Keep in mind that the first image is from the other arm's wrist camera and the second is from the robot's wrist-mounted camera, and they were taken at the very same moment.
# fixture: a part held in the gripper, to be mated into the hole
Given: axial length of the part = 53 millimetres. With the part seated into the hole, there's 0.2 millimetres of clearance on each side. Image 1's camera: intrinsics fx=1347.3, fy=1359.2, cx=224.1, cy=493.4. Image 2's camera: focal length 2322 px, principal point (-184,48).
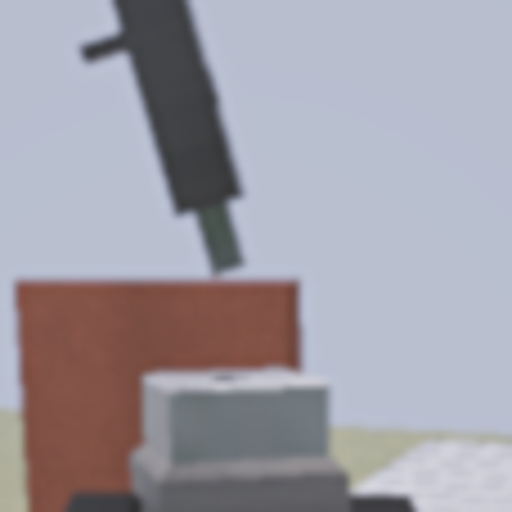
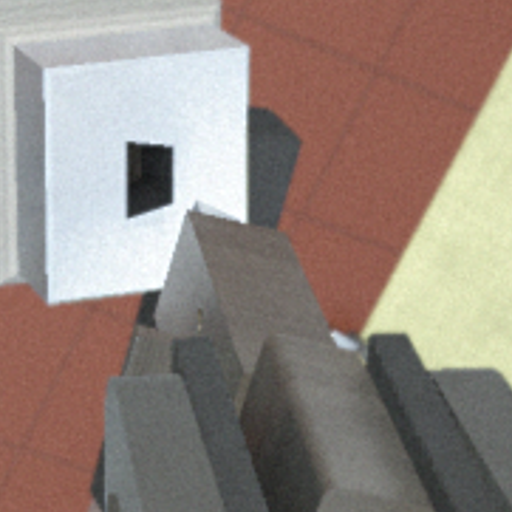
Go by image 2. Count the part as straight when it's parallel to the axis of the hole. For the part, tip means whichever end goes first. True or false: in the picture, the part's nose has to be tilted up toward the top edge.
False
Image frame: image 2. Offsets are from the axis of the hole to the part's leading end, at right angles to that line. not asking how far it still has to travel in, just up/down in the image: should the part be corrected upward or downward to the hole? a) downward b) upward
b
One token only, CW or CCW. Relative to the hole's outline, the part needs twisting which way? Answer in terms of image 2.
CCW
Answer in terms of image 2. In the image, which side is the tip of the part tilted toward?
Right
